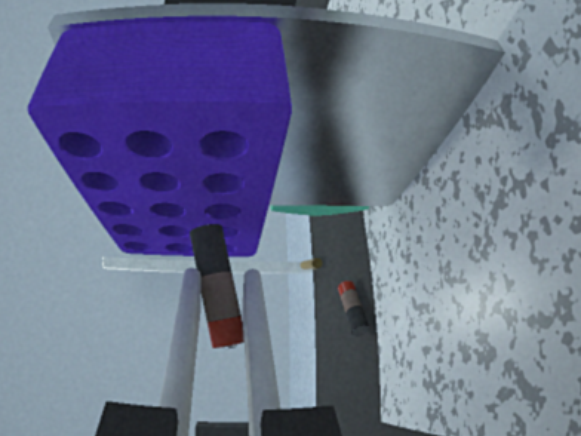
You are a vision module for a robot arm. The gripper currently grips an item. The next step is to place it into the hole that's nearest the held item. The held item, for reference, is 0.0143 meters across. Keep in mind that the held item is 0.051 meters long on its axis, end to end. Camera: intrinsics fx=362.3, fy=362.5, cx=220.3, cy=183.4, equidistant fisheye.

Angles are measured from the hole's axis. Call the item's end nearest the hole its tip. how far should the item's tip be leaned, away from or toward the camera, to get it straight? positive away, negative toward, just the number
+7°

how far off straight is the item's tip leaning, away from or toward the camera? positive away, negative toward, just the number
-7°

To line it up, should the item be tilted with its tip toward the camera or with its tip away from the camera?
Tilt it 7° with its tip away from the camera.

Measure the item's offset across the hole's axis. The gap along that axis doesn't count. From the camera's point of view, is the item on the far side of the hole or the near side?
The far side

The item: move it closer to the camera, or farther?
Closer

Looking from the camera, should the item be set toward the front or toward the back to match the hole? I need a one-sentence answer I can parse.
It should be set toward the front.

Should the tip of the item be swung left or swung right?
It should be swung right.

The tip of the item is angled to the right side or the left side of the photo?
It is angled to the left side.

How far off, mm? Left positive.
7.2 mm
